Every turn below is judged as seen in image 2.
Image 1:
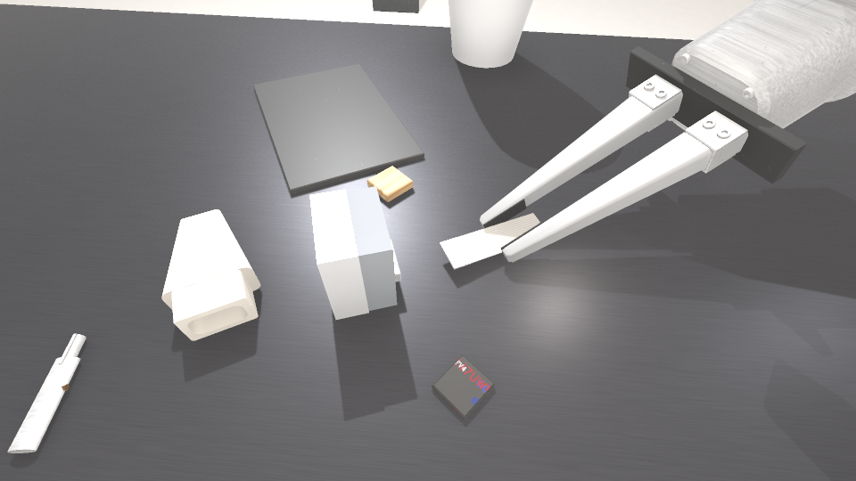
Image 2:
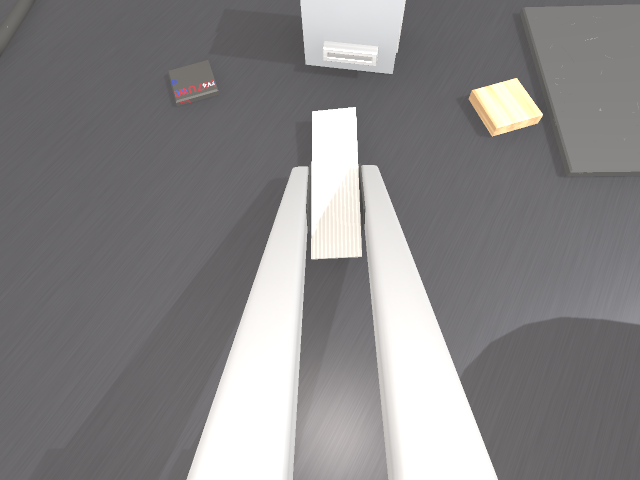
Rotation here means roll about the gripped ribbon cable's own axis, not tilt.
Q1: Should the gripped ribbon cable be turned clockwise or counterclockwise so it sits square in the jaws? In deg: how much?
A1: Clockwise, 6 degrees
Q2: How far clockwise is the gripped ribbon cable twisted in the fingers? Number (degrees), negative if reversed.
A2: -6
